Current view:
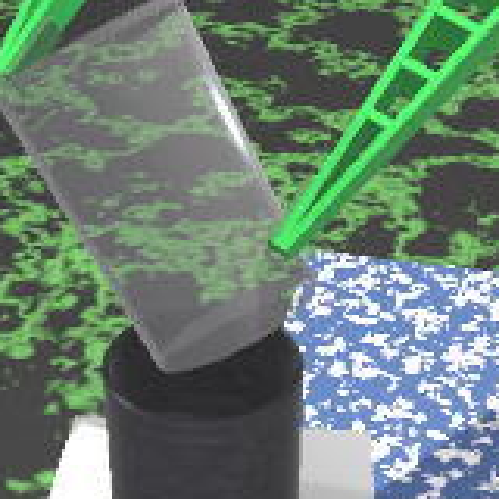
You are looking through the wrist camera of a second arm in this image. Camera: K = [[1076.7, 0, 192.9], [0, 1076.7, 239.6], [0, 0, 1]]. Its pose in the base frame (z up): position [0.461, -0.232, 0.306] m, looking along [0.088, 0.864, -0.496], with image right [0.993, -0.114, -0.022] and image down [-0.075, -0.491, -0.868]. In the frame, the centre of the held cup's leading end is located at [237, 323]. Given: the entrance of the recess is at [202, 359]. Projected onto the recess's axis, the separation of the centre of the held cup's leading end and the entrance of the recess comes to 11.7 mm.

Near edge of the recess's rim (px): [201, 419]
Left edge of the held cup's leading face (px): [158, 363]
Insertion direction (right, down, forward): [0.02, 0.87, 0.50]
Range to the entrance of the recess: 22.0 cm
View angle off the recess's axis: 54°
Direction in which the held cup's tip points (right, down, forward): [0.47, 0.87, 0.17]
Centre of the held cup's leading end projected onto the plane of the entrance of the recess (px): [237, 371]
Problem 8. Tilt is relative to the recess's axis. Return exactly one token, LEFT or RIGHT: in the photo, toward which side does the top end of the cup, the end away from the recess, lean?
LEFT
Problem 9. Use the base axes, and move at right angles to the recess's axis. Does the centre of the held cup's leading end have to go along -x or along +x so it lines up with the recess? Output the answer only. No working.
-x
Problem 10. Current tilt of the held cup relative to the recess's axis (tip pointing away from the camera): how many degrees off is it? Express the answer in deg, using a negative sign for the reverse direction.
-18
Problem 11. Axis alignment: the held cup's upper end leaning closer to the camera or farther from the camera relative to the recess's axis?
Farther
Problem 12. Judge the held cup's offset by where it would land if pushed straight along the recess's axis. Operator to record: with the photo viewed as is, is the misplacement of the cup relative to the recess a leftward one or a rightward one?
Rightward
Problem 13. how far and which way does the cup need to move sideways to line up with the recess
7.0 mm left
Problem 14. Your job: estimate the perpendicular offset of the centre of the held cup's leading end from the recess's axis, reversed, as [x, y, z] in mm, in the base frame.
[-6.4, 5.0, 0.0]
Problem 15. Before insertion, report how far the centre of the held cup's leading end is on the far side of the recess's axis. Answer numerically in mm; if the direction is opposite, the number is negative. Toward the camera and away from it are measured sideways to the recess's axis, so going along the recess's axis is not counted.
-4.1
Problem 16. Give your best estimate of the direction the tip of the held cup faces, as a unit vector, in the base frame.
[0.42, -0.33, -0.85]
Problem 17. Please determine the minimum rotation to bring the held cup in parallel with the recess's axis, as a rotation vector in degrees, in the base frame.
[20, 25, 0]
